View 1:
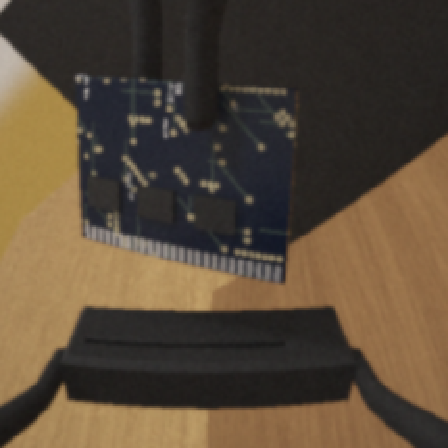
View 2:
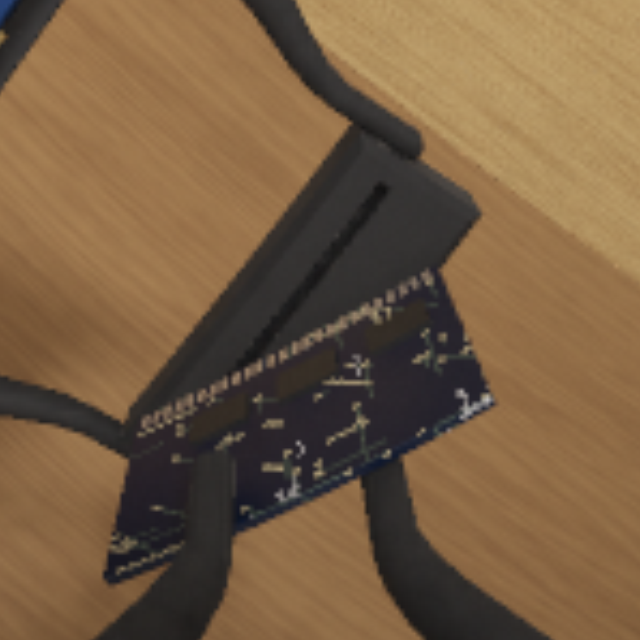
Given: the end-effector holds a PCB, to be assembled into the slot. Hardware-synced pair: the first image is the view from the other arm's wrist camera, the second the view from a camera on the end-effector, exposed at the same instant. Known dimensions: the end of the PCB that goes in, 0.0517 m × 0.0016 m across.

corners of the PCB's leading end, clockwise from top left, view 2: [141, 417], [432, 265], [437, 274], [146, 425]
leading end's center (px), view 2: [286, 351]
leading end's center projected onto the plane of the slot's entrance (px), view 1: [177, 350]

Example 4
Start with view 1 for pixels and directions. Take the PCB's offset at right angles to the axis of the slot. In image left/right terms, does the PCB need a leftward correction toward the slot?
No

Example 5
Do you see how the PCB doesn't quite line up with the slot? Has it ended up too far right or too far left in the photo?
It's ended up too far left.
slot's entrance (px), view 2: [294, 302]
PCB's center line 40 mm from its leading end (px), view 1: [175, 84]

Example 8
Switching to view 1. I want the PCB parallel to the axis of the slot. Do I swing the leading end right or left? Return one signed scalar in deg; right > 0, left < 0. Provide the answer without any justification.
1

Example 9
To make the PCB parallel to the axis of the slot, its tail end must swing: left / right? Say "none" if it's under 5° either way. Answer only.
none
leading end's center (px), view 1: [174, 260]
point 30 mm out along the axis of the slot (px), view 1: [182, 245]
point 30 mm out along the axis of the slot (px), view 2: [293, 374]

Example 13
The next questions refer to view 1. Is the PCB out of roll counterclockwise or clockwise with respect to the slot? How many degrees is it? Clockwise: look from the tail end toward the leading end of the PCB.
clockwise, 24°

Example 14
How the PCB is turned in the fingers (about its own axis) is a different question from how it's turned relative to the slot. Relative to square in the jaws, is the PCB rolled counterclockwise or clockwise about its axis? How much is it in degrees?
counterclockwise, 28°
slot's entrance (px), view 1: [184, 344]

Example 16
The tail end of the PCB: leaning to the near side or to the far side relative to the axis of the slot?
far side
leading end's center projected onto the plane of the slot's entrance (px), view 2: [289, 288]
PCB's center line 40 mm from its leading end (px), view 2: [293, 501]
